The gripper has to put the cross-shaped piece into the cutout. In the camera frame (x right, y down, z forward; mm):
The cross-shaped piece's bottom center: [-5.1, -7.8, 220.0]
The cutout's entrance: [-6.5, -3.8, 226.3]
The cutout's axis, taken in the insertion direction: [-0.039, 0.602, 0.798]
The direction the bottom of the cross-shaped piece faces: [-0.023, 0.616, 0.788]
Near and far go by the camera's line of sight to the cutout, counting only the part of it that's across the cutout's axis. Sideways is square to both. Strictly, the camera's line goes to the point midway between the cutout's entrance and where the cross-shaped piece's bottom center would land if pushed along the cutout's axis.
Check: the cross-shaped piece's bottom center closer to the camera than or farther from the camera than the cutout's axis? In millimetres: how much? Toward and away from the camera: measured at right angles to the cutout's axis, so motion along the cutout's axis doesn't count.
1 mm closer
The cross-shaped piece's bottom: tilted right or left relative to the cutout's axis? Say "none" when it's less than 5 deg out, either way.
none
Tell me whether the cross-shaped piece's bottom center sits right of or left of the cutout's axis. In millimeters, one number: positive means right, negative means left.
+1
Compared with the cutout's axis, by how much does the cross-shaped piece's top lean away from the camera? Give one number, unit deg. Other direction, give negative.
+1
